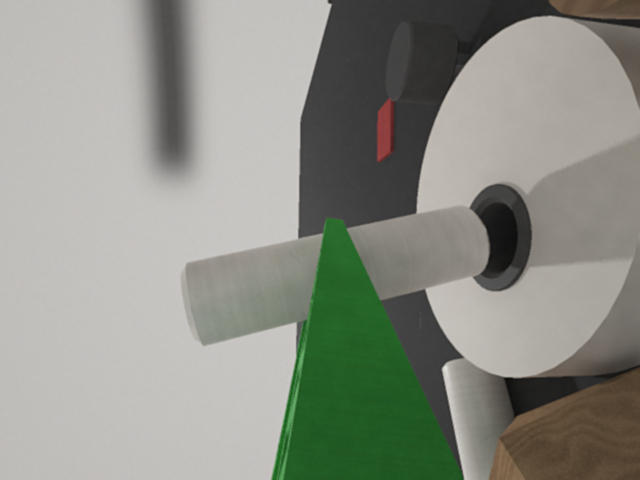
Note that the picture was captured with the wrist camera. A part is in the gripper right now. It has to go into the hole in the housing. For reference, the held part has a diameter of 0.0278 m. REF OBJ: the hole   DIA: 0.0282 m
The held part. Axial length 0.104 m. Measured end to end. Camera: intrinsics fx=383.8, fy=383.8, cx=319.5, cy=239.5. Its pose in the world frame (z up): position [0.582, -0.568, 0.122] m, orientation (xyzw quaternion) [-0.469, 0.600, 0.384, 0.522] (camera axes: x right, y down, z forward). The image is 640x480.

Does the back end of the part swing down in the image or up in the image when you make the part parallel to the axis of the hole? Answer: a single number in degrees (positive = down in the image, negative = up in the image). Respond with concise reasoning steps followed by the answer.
Tip at (468, 239)
50 mm back along its center line: (346, 268)
If it were straight, that would be at (341, 235)
The difference has a component of 32.2 px down in the image
At about 2.78 px/mm, that's 32.2 / 2.78 = 11.6 mm
Its back end leans asin(11.6 / 50) = 13° that way, so its tip points up in the image
Answer: -13

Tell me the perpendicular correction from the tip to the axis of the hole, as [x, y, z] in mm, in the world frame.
[1.4, 1.0, 0.0]

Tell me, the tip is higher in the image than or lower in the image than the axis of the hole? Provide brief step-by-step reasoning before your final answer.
Tip at (468, 239), hole at (490, 237)
Gap along the axis ≈ 10.0 mm
Pushed straight in, it lands at (492, 240)
Its miss has a component of 2.7 px down in the image
Scale that way ≈ 2.56 px/mm
Offset = 2.7 / 2.56 = 1.1 mm
Answer: Lower

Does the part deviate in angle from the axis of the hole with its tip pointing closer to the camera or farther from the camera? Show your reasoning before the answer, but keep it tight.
If it were straight, the part would be seen about 60° from end-on
It's seen about 57° from end-on
Its back end leans 60 - 57 = 3° closer to the camera, so its tip points farther from the camera
Answer: Farther

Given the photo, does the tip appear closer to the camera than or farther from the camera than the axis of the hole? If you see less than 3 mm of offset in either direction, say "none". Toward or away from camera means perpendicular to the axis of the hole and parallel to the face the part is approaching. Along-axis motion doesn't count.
none

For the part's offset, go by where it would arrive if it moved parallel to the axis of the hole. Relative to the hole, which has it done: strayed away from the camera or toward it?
toward

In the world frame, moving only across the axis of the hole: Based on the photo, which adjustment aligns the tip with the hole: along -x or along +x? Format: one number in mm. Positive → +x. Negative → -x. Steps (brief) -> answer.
Move down in the image ≈ -1.0 mm, along [-0.96, 0.29, 0.00]
Move farther from the camera ≈ 1.3 mm, along [0.29, 0.96, 0.00]
x: -1.0 × -0.96 + 1.3 × 0.29 = 1.3 mm
Answer: 1.3

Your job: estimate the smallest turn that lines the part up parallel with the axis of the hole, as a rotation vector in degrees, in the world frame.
[0, 14, 0]
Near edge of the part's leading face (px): (488, 239)
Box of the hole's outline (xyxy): [470, 201, 514, 273]
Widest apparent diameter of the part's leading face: 62 px
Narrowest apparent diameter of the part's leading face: 36 px
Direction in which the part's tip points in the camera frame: [0.95, -0.20, 0.22]
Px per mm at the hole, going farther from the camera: 1.5
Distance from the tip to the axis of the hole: 1.7 mm
